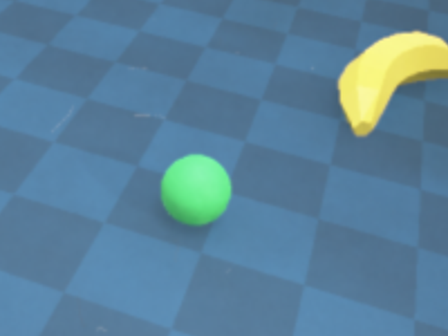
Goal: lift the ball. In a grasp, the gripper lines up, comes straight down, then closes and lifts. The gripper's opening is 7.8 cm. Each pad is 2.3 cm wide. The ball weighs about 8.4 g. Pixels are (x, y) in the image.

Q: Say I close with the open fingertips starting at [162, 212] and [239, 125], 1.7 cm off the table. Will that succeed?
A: Yes
